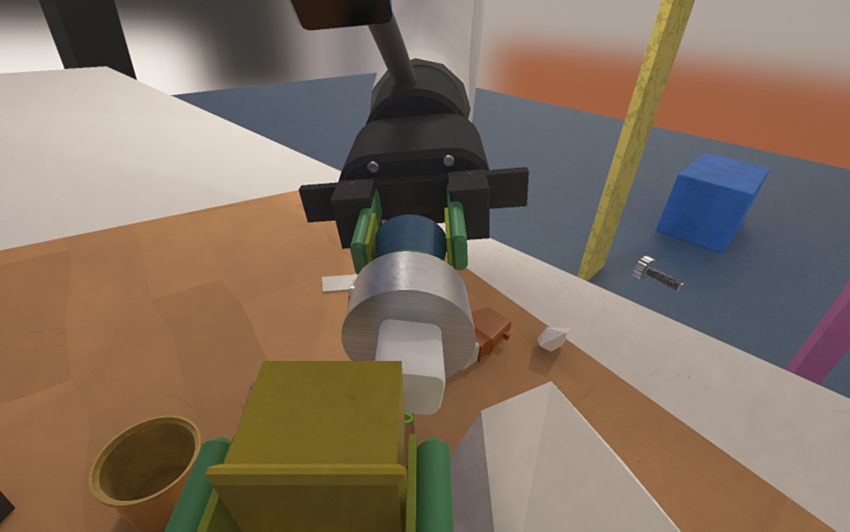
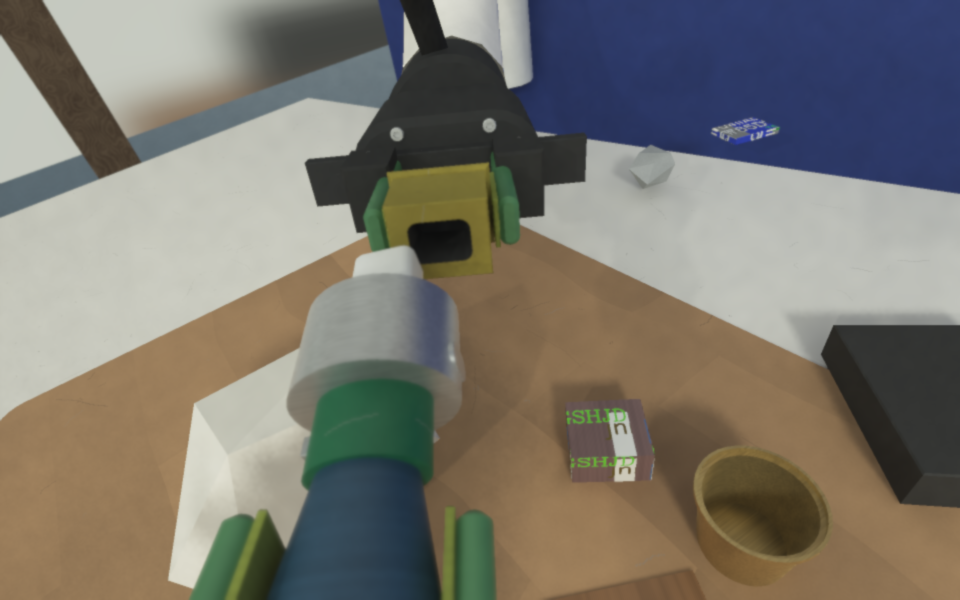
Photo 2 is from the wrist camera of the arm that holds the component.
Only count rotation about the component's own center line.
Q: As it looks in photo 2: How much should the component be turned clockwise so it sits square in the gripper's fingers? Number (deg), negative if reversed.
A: 13
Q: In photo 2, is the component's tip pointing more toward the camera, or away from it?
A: away
